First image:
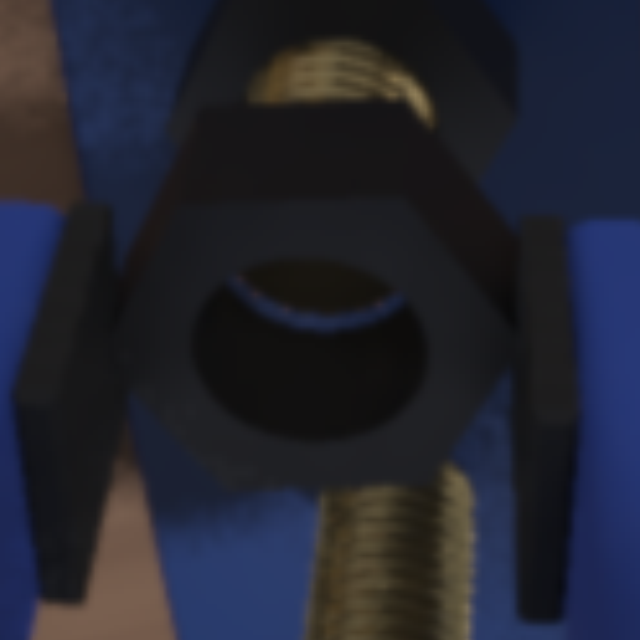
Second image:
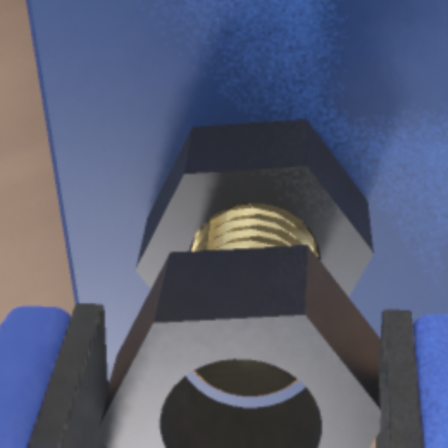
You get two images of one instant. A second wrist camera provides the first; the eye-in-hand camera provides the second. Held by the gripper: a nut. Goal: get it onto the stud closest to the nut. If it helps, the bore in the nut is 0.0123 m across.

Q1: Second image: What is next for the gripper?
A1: It's lined up and straight, so guide it straight on.
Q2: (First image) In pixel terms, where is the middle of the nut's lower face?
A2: [320, 243]
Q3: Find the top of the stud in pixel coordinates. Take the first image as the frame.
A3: [321, 239]
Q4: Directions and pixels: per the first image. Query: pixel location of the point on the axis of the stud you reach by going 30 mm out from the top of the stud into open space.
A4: [262, 617]
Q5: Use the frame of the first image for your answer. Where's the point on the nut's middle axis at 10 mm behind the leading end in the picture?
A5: [309, 351]
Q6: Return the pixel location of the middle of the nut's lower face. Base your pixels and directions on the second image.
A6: [249, 346]
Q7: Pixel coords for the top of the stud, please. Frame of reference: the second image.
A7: [250, 342]
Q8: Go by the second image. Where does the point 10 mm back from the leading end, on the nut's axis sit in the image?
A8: [241, 425]
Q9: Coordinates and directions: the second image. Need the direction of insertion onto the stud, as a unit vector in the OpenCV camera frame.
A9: [-0.04, -0.37, 0.93]
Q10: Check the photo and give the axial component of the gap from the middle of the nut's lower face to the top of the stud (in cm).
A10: 0.05
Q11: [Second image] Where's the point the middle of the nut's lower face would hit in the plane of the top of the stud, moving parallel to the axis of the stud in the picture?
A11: [249, 343]
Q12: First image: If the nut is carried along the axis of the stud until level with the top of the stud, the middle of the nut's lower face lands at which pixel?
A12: [321, 238]
